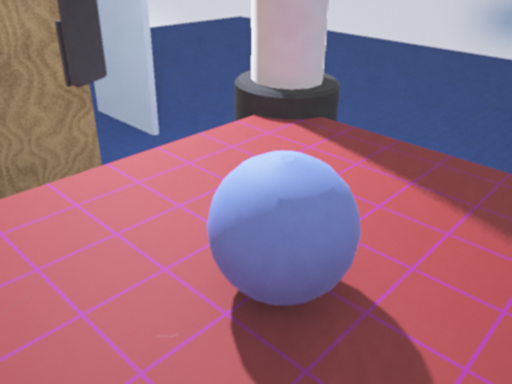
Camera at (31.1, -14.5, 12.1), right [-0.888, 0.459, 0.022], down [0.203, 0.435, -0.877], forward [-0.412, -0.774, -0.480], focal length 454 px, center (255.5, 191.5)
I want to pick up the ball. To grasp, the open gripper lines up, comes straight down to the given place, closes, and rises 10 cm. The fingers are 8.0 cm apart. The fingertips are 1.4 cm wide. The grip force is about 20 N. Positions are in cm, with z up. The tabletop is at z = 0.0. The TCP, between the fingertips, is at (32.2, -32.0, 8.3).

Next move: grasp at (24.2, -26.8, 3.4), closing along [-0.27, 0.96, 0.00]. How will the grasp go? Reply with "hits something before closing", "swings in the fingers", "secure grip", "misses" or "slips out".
secure grip
